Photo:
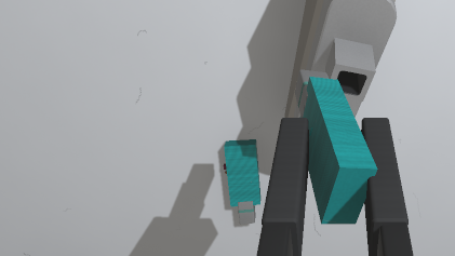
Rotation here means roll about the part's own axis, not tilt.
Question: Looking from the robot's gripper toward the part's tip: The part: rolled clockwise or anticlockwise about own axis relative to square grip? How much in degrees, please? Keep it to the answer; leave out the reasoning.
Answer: Clockwise, 14°
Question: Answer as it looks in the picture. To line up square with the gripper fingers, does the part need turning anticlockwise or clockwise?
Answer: Anticlockwise
